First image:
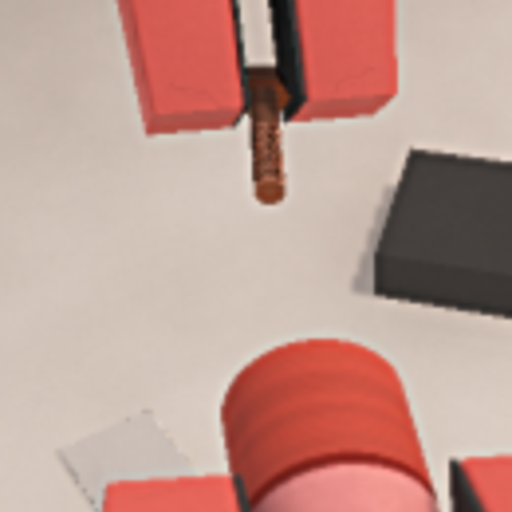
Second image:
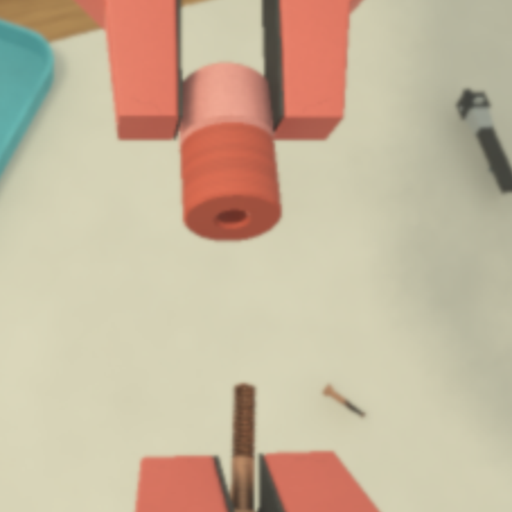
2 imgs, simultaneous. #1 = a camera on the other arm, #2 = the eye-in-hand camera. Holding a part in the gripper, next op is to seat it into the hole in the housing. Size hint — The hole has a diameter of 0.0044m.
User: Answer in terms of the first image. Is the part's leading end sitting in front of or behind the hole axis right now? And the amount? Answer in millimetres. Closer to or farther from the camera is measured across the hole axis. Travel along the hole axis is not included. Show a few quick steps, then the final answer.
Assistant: The first image: leading end at (270, 192), hole at (312, 406)
The second image: leading end at (244, 387), hole at (232, 219)
Let g be the gap along the axis, d the offset away from the first image's camera, and s the offset to the right in the first image
s ≈ 0.6 mm
In the first image it looks 19.0 mm out along the axis: 0.7 g - 0.72 d = 19.0
In the second image it looks 21.4 mm out along the axis: 0.87 g + 0.46 d - 0.16 s = 21.4
Solving: g = 25.5 mm, d = -1.6 mm
Answer: 1.6 mm in front

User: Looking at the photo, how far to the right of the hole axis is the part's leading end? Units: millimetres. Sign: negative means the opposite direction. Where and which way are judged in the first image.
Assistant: 0.6

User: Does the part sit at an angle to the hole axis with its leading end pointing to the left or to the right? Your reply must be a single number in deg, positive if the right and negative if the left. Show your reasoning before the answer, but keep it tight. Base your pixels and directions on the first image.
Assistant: Leading end at (270, 192)
10 mm back along its center line: (265, 130)
If it were straight, that would be at (255, 131)
The difference has a component of 9.8 px to the right
At about 10.49 px/mm, that's 9.8 / 10.49 = 0.9 mm
Its back end leans asin(0.9 / 10) = 5° that way, so its leading end points to the left
Answer: -5
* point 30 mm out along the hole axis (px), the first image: (259, 179)
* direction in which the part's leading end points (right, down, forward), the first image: [-0.06, 0.49, -0.87]
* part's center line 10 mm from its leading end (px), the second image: (243, 465)
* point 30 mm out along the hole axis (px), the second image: (248, 426)
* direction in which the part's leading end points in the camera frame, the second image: [0.09, -0.84, 0.53]
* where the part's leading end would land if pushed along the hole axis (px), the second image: (231, 213)
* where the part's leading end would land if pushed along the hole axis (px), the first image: (316, 389)

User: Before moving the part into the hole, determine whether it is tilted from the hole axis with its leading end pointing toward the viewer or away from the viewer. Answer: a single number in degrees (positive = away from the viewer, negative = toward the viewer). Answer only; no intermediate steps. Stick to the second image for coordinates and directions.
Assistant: 1
